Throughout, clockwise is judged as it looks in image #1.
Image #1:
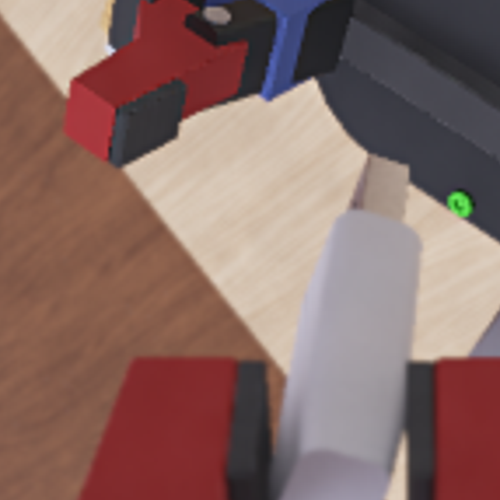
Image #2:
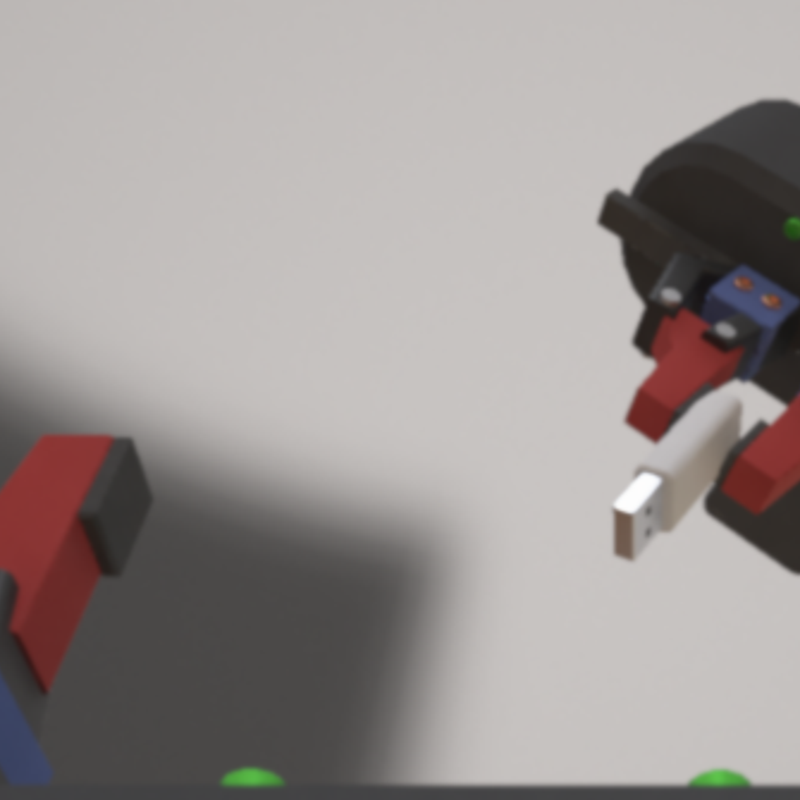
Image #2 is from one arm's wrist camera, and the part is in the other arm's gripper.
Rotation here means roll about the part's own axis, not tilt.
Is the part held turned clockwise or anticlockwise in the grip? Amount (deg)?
19.4° clockwise
